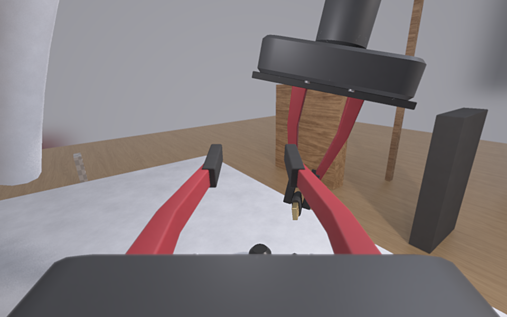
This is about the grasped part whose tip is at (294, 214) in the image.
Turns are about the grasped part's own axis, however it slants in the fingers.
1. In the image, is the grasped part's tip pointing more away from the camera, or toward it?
toward
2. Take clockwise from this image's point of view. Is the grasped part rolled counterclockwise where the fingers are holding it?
yes
